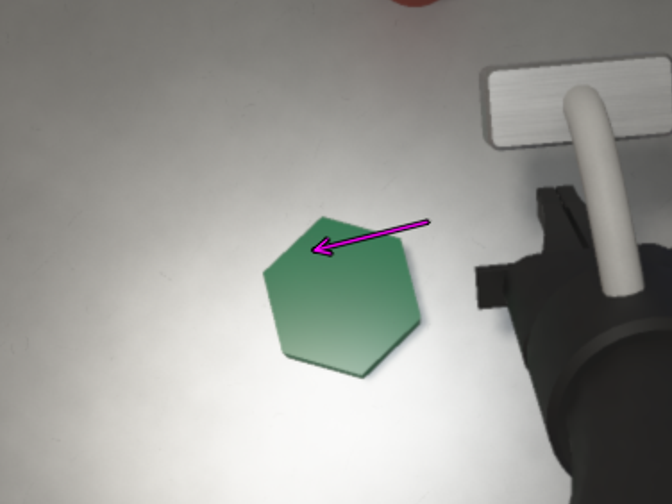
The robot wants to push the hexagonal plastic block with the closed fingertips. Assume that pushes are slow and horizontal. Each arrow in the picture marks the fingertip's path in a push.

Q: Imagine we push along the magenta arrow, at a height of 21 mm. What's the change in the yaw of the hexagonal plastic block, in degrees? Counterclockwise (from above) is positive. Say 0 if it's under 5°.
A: 39
